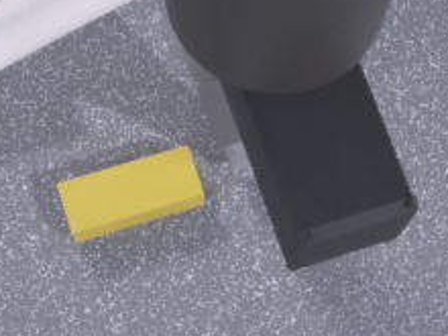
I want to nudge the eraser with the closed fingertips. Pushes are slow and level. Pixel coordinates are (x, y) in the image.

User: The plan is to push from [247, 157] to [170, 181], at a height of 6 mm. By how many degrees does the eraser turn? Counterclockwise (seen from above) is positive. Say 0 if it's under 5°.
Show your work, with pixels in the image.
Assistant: In the image, it goes mostly left.
The center of mass is at [131, 194].
The push's line passes through the center of mass.
Pushing left, through the center of mass, slides it with almost no turn.
Answer: 0
